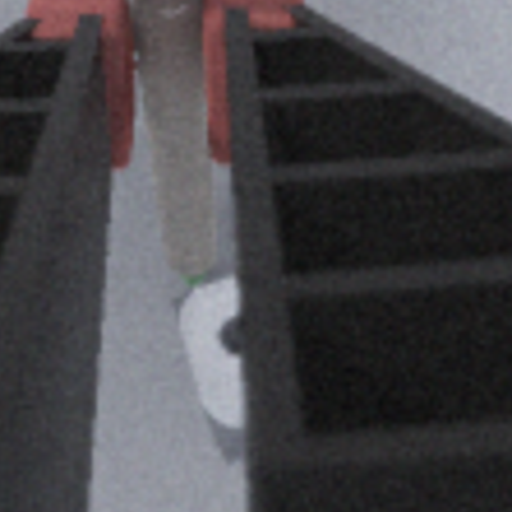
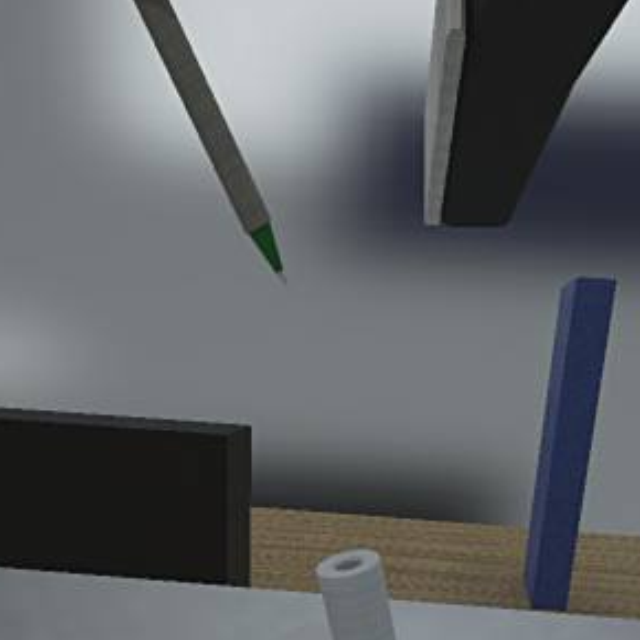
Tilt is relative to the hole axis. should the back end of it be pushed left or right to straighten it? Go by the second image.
right
